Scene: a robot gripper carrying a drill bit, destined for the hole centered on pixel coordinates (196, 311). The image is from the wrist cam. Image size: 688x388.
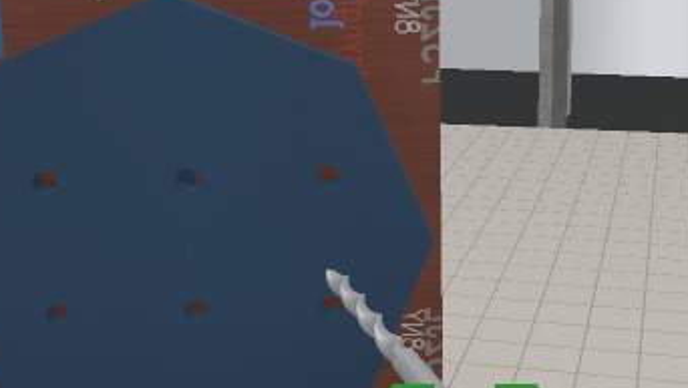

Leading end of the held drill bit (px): [334, 276]
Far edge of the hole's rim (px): [193, 321]
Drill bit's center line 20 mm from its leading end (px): [372, 322]
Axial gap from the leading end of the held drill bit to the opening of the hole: 7.1 mm
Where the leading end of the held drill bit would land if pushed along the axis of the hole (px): [336, 260]
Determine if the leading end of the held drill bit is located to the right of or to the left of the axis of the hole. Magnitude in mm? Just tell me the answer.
19.2 mm right
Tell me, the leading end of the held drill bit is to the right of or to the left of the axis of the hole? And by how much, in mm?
19.2 mm right
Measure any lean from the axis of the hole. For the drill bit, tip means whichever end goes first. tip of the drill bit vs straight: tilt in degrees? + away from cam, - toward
+7°
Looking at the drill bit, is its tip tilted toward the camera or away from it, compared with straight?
away
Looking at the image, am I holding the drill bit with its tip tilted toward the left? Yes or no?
Yes
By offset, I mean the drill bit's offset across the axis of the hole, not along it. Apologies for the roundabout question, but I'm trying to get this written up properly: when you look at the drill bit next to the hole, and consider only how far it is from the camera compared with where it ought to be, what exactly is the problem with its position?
It's too close to the camera
